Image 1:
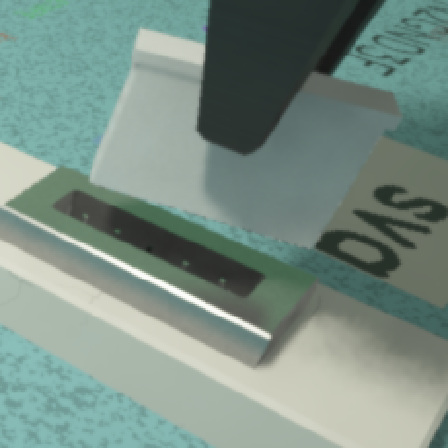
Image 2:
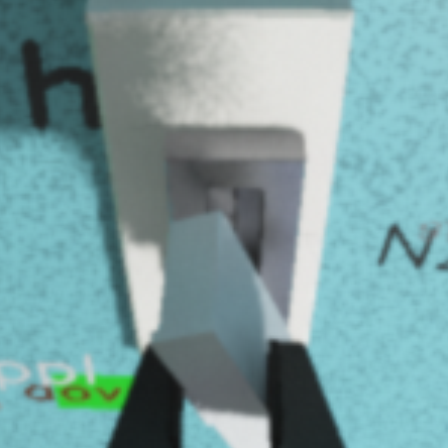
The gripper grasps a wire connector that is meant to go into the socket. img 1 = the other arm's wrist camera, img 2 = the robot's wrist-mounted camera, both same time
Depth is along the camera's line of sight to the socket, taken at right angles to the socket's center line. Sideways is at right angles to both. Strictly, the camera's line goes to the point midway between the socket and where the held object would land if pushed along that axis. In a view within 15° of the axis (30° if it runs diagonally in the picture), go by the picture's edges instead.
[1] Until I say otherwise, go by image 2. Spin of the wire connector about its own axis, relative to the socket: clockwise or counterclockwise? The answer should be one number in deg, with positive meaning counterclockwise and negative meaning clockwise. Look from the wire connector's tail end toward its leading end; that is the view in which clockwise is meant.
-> 22
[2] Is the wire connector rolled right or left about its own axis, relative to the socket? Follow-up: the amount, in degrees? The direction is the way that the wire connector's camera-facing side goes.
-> 22° left
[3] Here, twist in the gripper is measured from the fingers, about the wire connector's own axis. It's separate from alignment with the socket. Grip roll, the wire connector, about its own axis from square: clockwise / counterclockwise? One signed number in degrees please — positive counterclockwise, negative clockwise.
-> 22
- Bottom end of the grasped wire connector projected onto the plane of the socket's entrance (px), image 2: (235, 239)
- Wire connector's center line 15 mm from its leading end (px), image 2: (231, 360)
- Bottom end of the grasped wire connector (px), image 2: (235, 283)
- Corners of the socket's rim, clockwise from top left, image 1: (48, 206), (75, 188), (268, 275), (245, 299)
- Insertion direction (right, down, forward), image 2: [0.00, -0.88, 0.48]
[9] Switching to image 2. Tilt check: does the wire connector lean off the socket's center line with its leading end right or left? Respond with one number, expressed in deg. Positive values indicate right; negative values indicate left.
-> 3
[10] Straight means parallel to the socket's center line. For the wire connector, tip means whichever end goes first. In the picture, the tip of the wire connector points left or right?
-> right
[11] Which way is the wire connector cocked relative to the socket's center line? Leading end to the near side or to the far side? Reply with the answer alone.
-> Far side
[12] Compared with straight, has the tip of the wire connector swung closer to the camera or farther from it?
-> farther
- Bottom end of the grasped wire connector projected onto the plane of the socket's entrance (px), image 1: (178, 250)
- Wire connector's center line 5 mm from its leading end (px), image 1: (211, 176)
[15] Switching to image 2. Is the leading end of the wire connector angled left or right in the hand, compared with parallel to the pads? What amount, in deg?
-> 3° right
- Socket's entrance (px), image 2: (234, 255)
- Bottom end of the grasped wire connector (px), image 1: (197, 203)
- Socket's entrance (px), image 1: (153, 239)
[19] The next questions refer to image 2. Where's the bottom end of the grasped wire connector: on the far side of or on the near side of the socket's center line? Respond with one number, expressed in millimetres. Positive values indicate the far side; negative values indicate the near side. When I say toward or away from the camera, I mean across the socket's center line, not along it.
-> -4.2
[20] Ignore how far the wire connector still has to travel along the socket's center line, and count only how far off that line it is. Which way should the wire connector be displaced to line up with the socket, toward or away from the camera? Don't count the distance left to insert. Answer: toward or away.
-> away
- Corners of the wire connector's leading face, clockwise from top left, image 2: (167, 222), (221, 208), (293, 336), (247, 345)
